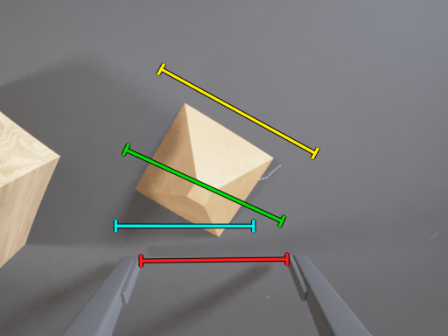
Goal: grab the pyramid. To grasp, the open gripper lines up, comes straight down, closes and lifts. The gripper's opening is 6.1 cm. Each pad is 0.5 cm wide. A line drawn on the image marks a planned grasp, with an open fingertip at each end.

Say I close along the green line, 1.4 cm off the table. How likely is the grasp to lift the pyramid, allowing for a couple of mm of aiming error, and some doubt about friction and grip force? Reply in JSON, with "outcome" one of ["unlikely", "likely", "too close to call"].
{"outcome": "unlikely"}
